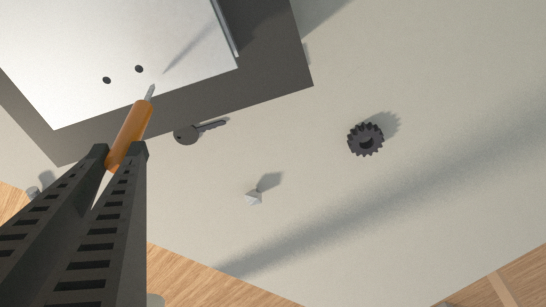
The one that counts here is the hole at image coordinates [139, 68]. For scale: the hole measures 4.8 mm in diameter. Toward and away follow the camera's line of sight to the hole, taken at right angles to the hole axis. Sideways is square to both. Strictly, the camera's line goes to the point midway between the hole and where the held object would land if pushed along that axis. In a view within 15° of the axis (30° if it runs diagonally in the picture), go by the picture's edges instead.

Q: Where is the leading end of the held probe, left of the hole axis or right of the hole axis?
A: right
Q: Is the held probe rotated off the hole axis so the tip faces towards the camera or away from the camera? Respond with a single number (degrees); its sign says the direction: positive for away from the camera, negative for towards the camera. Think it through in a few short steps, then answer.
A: If it were straight, the held probe would be seen about 30° from end-on
It's seen about 30° from end-on
Its back end leans 30 - 30 = 0°
So: 0
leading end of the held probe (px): (154, 83)
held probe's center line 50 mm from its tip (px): (131, 134)
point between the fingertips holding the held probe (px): (122, 149)
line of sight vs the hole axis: 29 degrees
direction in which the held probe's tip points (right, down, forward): [-0.05, -0.60, 0.79]
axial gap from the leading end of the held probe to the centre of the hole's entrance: 3.2 mm
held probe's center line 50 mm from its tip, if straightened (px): (130, 133)
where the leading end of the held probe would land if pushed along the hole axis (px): (155, 81)
